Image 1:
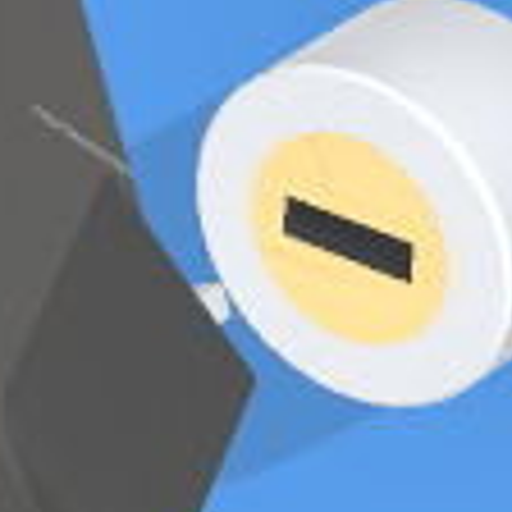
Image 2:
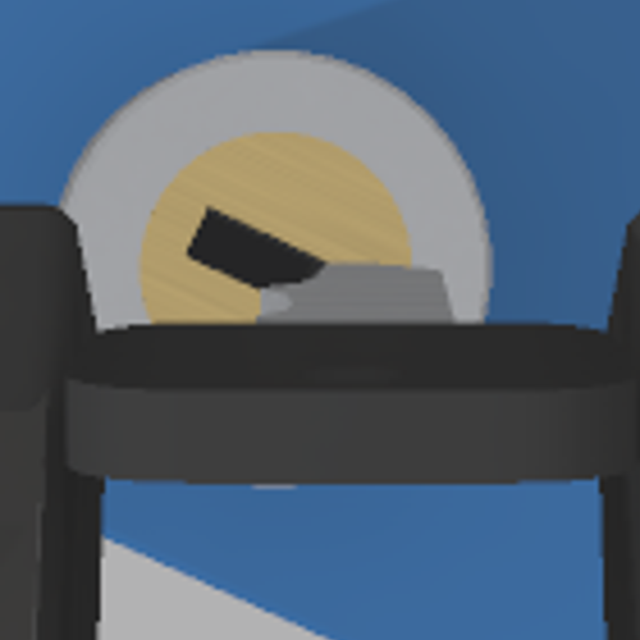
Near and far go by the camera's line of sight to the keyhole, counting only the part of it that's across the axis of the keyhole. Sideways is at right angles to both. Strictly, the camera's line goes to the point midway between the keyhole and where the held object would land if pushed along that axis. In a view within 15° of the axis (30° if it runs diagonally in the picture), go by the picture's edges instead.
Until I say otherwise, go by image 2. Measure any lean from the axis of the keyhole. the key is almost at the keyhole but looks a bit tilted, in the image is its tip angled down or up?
its tip is angled up.

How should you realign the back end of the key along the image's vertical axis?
Tilt it up

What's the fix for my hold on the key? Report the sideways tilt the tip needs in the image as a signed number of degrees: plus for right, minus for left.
-7°

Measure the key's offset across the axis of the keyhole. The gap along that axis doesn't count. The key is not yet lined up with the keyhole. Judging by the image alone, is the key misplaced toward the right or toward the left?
Toward the right

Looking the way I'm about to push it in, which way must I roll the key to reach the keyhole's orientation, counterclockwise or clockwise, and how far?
Clockwise, 25°.

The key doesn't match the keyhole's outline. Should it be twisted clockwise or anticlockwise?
clockwise
